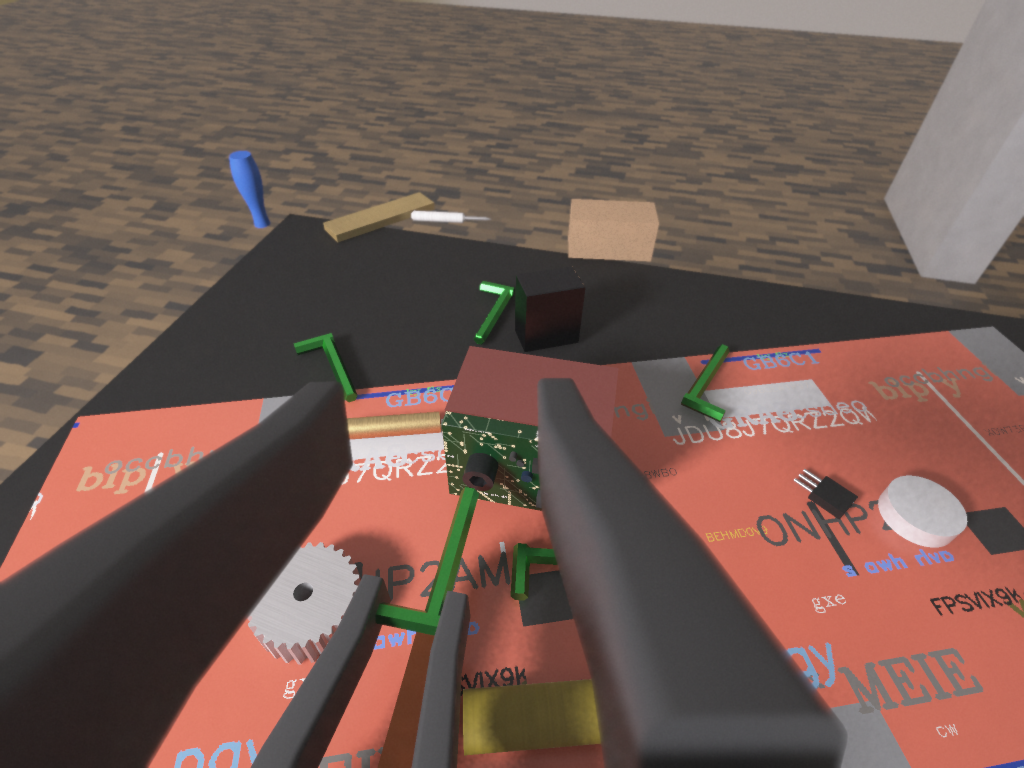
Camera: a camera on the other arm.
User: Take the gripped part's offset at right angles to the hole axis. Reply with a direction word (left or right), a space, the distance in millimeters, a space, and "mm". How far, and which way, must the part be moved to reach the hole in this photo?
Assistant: right 1.9 mm
